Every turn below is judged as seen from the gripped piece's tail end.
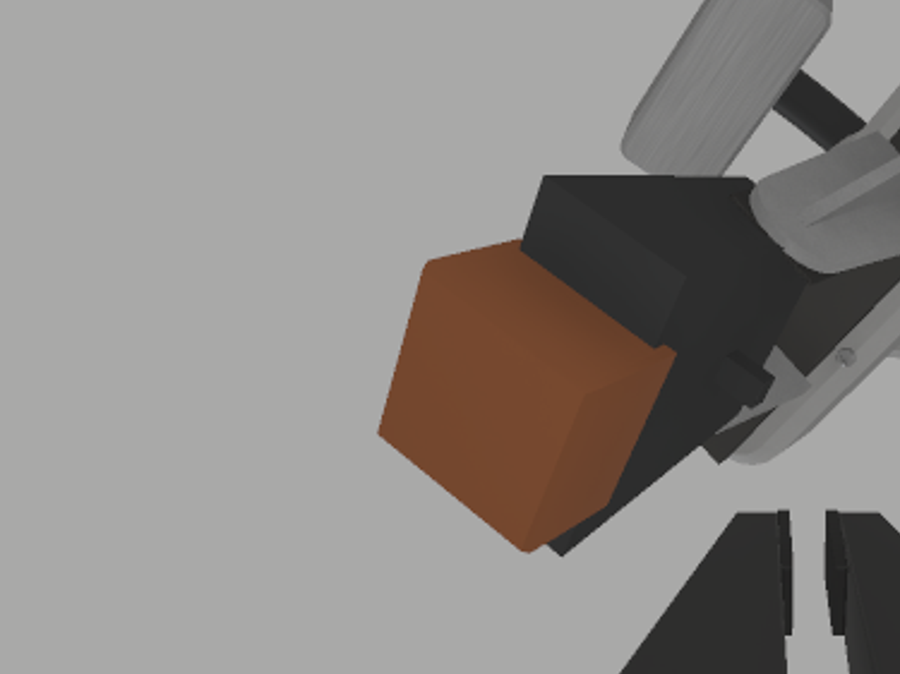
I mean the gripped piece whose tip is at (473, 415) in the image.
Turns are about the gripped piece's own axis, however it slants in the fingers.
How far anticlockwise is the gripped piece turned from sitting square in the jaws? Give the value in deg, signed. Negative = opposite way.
-14
